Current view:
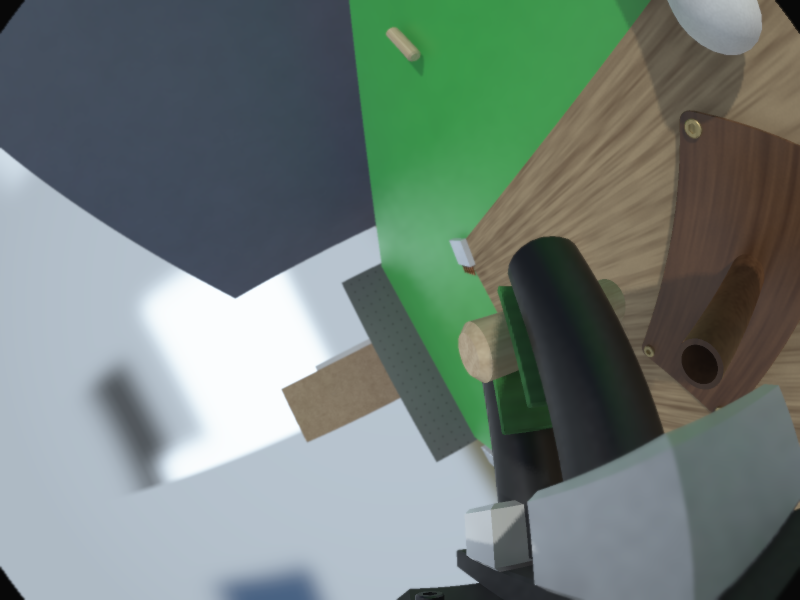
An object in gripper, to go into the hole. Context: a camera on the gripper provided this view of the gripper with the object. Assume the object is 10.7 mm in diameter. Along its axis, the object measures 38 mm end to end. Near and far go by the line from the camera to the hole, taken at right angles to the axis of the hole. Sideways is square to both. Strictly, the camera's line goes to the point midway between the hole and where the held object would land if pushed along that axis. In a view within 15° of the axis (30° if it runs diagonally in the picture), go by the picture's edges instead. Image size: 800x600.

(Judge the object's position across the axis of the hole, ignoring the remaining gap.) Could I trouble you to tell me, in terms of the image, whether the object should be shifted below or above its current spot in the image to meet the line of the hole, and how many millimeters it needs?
Below, 26 mm
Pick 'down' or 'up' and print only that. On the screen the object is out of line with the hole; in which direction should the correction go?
down
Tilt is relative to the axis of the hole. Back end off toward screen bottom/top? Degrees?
Toward screen top, 7°
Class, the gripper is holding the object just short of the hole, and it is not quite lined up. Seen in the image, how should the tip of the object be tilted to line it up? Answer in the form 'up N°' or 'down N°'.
up 7°
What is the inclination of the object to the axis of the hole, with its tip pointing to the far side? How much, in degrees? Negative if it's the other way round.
12
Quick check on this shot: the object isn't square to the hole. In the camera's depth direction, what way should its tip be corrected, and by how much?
Toward the camera, 12°
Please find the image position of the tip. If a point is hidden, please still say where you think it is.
(610, 301)
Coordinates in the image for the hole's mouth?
(699, 364)
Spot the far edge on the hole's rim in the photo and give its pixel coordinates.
(686, 374)
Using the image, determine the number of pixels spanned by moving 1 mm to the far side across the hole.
3.0
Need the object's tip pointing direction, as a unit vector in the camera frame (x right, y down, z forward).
[0.95, -0.23, 0.20]
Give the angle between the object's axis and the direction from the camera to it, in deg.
40°
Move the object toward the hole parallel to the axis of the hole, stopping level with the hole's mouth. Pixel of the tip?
(632, 282)
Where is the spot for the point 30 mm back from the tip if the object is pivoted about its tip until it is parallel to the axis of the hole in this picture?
(511, 374)
